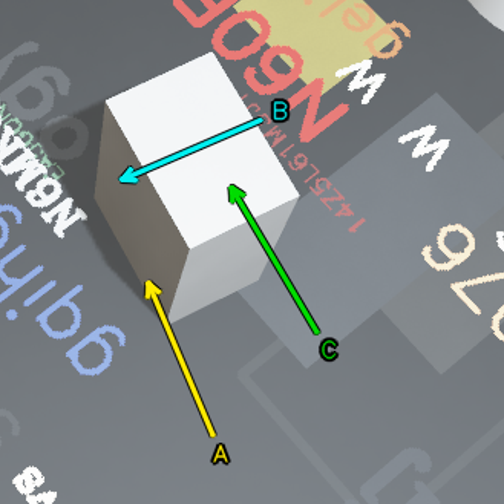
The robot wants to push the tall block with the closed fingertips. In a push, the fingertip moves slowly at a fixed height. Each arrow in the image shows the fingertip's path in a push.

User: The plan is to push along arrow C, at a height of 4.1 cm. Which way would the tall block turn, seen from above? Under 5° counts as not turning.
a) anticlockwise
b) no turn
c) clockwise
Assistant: a
